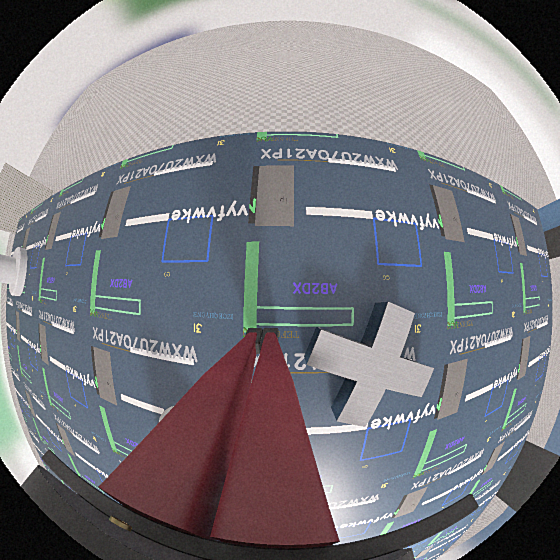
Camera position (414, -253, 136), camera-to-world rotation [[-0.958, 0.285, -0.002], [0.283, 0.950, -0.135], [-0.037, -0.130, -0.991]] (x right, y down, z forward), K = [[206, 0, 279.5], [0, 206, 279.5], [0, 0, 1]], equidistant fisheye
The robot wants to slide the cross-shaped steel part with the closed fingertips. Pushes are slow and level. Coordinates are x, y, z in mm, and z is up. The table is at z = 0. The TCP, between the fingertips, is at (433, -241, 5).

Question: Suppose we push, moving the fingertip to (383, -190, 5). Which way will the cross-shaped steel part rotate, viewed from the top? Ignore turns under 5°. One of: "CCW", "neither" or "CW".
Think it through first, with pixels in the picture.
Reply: The push goes from (263, 333) to (356, 379).
In the picture, it goes mostly right.
The center of mass is at (373, 365).
The push's line passes below the center of mass.
Pushing right, below the center of mass, turns it counterclockwise.
Answer: CCW
